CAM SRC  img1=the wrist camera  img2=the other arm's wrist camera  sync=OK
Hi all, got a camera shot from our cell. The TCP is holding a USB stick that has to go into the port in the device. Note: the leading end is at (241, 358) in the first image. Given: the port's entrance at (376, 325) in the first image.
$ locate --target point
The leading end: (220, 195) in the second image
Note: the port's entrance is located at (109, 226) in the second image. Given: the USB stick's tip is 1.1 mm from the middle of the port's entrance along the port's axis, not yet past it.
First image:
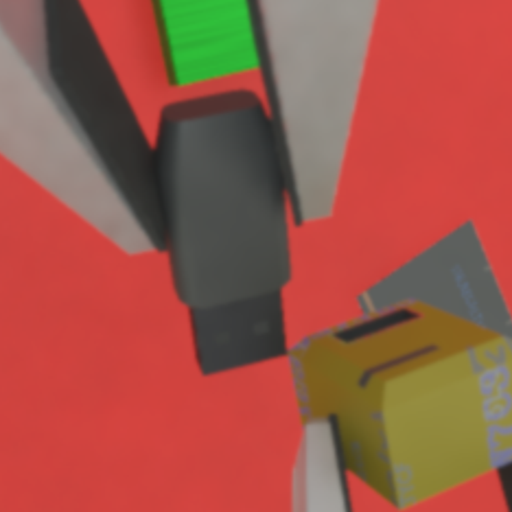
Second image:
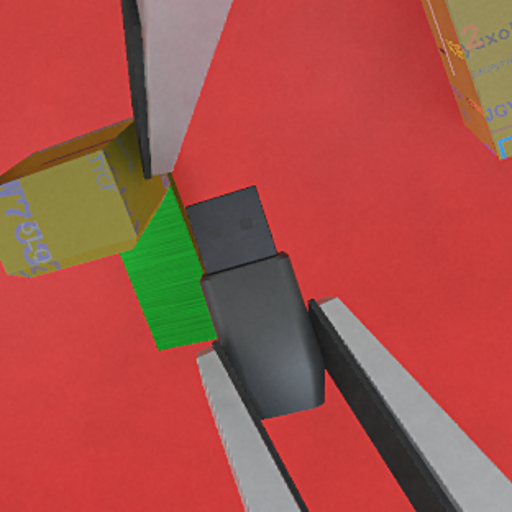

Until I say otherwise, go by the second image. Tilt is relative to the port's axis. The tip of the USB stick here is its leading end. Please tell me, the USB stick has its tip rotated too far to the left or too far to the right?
Too far to the right.

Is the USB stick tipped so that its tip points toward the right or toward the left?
Its tip points toward the right.

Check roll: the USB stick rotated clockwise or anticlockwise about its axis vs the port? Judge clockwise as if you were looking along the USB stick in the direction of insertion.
clockwise

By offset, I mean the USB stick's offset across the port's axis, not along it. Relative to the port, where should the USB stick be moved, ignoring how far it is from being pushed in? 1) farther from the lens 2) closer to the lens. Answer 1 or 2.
1

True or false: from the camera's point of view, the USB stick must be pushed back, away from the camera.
True

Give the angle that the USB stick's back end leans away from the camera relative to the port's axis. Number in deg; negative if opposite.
-15

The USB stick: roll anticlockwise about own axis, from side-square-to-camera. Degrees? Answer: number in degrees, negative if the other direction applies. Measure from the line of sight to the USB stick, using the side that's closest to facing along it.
3

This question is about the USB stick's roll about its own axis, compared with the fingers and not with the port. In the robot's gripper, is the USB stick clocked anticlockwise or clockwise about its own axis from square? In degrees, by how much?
anticlockwise, 14 degrees
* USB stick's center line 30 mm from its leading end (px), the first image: (217, 157)
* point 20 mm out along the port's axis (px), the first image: (353, 188)
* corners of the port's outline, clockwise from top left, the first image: (329, 334), (403, 308), (422, 316), (346, 344)
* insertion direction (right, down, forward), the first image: [0.20, 0.94, 0.28]
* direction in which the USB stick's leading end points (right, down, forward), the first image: [0.11, 0.85, 0.51]
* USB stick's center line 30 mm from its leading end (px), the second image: (276, 368)
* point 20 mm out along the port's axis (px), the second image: (150, 326)
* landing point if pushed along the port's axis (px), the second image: (218, 189)
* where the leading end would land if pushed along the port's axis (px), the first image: (243, 365)

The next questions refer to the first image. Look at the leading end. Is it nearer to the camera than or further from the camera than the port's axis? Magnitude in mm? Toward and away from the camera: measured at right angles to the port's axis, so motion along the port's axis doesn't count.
nearer, 5.5 mm

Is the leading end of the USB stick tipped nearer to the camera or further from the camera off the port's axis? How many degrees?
further, 14 degrees

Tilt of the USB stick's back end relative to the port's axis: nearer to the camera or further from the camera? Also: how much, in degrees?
nearer, 14 degrees
